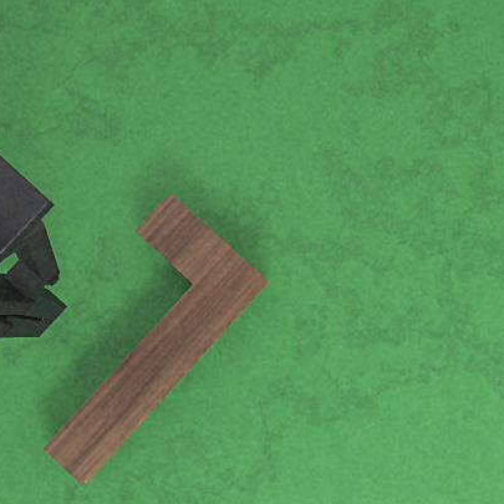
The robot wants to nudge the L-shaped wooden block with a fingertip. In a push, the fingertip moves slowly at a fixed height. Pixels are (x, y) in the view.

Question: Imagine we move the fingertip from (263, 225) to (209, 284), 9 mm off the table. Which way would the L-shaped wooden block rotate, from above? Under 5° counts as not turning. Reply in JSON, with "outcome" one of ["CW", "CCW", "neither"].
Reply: {"outcome": "neither"}
